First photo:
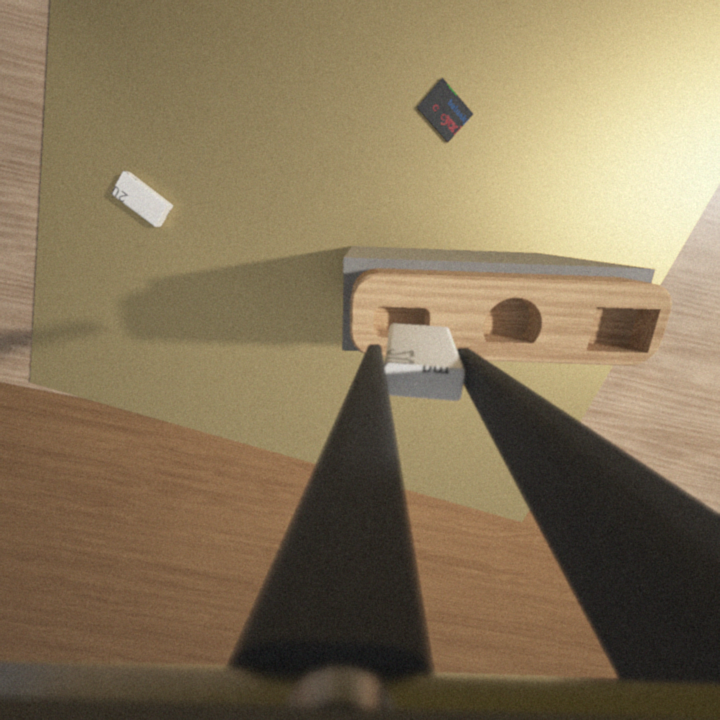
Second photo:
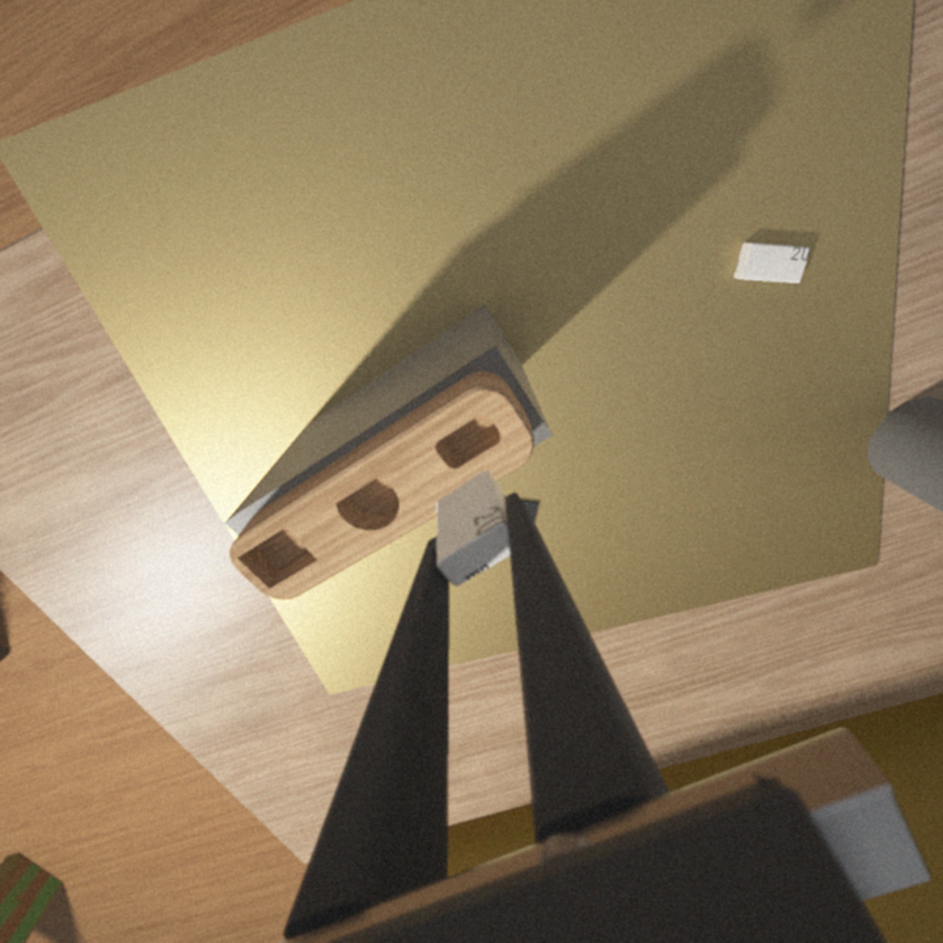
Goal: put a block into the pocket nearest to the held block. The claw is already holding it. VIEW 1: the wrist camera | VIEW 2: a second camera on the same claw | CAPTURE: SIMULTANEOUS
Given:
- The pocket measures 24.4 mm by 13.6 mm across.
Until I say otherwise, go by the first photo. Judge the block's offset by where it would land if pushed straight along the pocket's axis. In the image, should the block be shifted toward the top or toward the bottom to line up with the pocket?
Toward the bottom
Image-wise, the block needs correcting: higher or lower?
Lower
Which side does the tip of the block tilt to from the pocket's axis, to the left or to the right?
right
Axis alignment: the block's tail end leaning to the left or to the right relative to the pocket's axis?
left
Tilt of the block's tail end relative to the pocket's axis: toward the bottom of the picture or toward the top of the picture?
down
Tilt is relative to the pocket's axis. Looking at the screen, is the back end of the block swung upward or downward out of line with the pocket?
downward
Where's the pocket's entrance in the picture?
(401, 322)
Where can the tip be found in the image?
(418, 337)
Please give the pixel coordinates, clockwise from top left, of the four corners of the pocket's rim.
(374, 306), (431, 308), (428, 338), (372, 336)
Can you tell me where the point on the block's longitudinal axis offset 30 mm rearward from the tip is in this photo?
(421, 373)
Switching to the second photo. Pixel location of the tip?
(468, 495)
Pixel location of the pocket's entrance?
(468, 442)
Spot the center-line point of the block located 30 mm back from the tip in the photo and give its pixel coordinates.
(476, 544)
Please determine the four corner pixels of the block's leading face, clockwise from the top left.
(434, 501), (487, 468), (502, 490), (450, 522)
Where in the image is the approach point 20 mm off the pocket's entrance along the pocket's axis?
(468, 465)
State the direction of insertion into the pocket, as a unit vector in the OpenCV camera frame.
[-0.02, -0.42, 0.91]
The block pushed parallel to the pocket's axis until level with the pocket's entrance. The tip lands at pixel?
(468, 452)
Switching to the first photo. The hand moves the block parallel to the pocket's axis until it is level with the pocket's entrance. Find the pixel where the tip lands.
(407, 315)
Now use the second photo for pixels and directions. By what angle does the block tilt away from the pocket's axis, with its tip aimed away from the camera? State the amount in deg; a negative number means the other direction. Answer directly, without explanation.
+4.9
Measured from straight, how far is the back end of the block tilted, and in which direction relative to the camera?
4.9°, toward the camera
